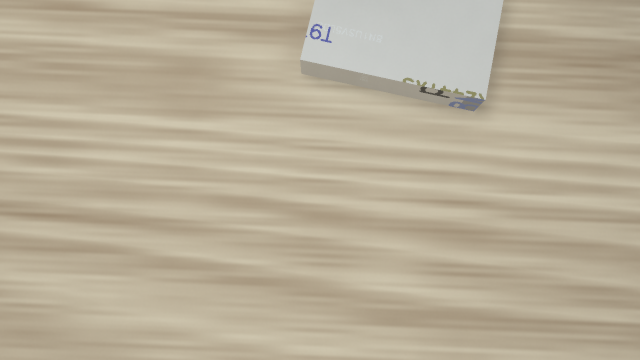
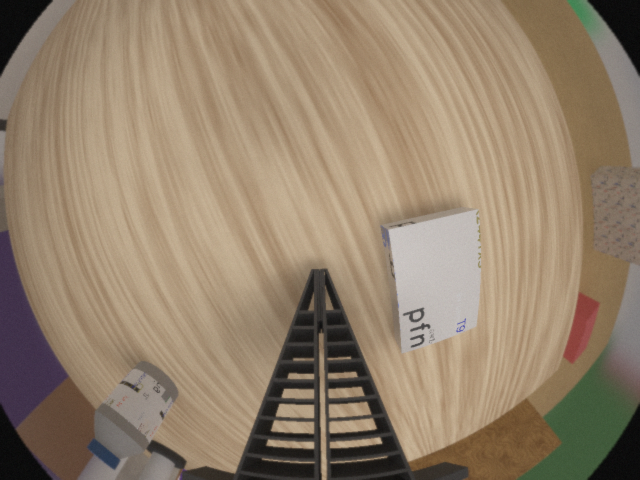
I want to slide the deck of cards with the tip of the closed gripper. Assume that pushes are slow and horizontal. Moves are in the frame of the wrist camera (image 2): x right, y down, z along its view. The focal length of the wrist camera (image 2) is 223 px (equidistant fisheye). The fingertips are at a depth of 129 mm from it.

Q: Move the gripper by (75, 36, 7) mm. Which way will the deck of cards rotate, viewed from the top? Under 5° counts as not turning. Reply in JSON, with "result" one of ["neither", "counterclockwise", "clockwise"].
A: {"result": "counterclockwise"}

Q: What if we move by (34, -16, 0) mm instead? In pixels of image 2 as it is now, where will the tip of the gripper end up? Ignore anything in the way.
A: (378, 249)

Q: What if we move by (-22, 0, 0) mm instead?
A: (282, 277)

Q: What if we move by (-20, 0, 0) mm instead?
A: (286, 277)
